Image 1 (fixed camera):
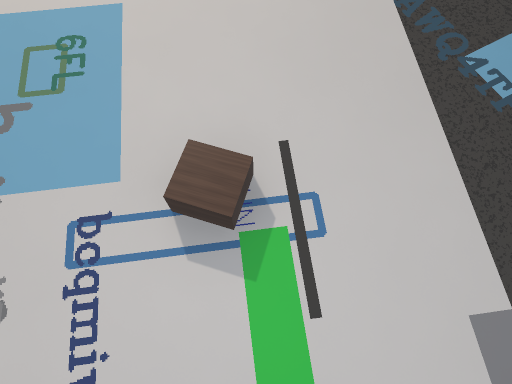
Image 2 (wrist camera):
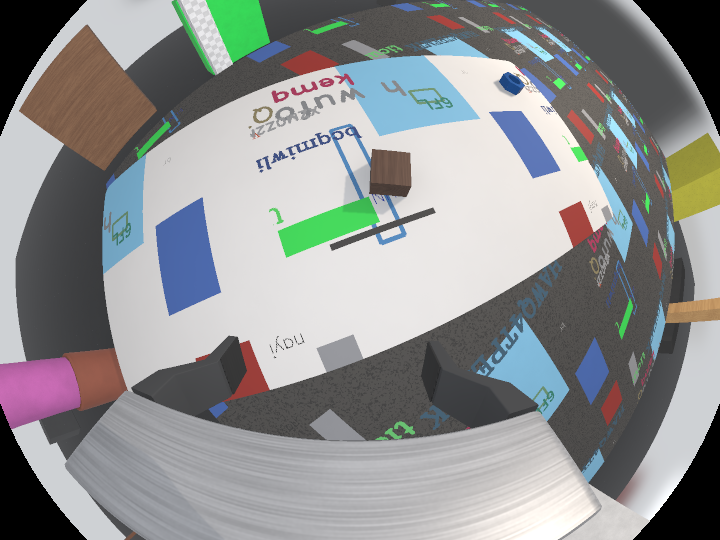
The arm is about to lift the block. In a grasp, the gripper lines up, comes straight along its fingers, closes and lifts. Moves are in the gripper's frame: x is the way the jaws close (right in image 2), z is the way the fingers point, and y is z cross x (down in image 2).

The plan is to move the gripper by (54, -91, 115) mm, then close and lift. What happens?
It's held firmly, and lifts cleanly.
